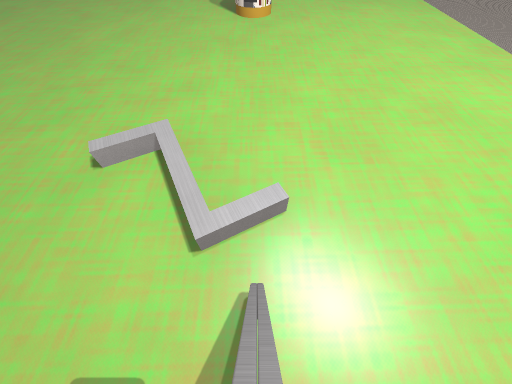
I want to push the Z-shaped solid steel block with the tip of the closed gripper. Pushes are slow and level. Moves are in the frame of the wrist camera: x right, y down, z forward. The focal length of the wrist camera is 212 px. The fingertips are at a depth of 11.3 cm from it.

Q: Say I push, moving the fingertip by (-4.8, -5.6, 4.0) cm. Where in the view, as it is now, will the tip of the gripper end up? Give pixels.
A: (190, 185)

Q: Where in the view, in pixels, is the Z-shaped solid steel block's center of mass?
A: (181, 174)

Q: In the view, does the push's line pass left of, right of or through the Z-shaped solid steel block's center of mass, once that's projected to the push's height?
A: Through it

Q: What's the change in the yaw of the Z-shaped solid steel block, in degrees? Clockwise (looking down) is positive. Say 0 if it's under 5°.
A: 0

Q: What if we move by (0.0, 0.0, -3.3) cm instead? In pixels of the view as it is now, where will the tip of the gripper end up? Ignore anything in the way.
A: (257, 328)
